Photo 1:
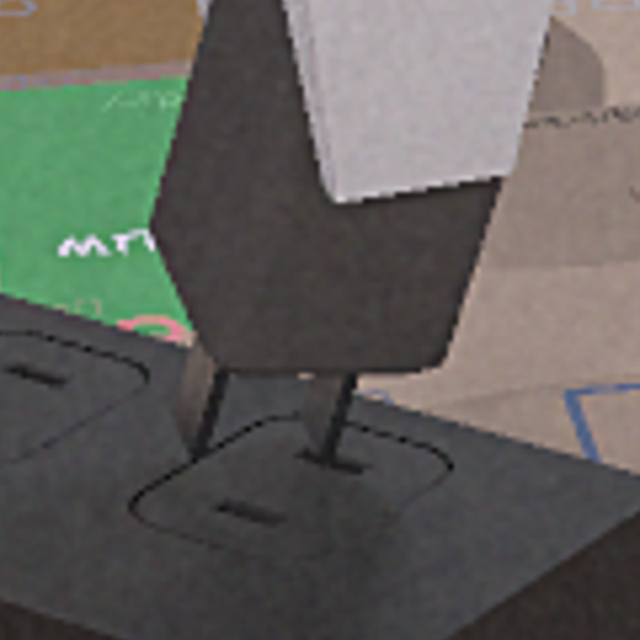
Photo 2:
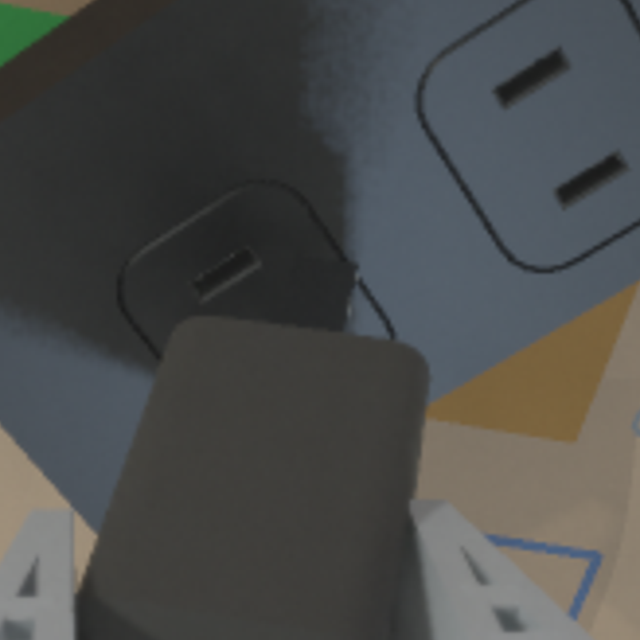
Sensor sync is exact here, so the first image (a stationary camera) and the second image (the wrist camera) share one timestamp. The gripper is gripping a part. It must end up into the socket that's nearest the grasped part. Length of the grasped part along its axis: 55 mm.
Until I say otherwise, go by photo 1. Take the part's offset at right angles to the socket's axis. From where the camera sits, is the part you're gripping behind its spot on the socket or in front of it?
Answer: Behind
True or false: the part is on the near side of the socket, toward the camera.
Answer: False
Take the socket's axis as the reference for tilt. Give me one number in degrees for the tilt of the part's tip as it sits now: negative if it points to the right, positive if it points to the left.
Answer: +15°
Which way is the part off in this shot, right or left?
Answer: It's off to the left.
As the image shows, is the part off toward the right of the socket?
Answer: No
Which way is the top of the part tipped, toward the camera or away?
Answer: toward
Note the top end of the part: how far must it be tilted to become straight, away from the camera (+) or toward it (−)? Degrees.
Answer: 12°
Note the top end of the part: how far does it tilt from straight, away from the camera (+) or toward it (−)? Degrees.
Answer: -12°
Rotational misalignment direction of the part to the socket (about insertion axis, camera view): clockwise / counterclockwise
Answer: clockwise
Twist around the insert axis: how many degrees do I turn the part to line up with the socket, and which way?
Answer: 35°, counterclockwise
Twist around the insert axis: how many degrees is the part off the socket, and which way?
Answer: 35°, clockwise
